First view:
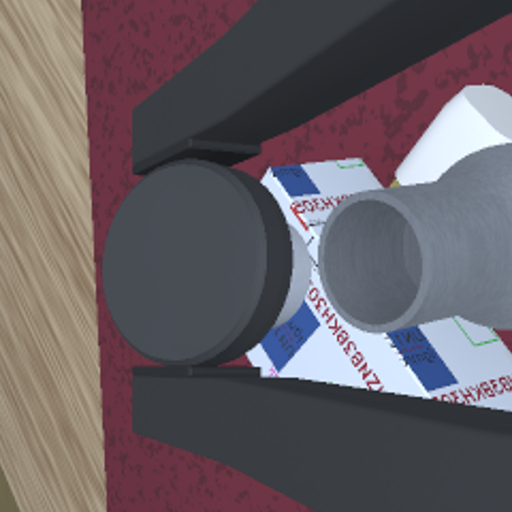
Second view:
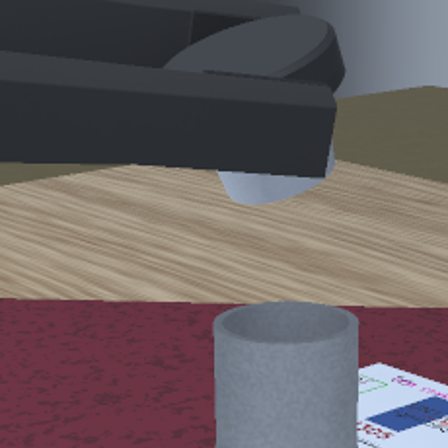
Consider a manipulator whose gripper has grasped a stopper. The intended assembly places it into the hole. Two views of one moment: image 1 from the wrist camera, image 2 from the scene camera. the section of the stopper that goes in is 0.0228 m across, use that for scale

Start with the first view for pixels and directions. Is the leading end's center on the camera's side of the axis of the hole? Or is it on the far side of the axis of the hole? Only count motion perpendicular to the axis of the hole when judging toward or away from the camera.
Camera's side
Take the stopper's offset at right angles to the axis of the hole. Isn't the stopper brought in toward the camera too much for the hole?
Yes
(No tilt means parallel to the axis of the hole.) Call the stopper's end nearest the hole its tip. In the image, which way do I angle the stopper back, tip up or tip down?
Tip up
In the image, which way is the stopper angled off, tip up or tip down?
Tip down
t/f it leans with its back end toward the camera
true
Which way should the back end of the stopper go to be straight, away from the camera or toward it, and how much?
Away from the camera, 17 degrees.
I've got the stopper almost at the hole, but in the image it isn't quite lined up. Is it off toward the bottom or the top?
top
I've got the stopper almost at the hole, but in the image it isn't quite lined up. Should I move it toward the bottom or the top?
bottom
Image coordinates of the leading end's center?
[259, 273]
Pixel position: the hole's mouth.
[369, 263]
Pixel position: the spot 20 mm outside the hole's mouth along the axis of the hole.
[289, 277]
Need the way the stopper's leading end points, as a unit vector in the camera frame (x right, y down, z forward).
[0.71, 0.00, 0.70]
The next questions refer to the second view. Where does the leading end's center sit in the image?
[280, 176]
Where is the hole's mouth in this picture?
[285, 321]
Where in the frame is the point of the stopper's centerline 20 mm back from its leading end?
[248, 72]
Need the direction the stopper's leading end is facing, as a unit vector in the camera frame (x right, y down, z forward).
[0.29, 0.80, 0.52]
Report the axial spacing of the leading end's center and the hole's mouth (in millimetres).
27.4 mm
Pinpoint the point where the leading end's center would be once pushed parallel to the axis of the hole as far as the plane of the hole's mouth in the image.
[281, 324]
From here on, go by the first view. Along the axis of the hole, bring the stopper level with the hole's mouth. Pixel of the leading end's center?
[372, 253]
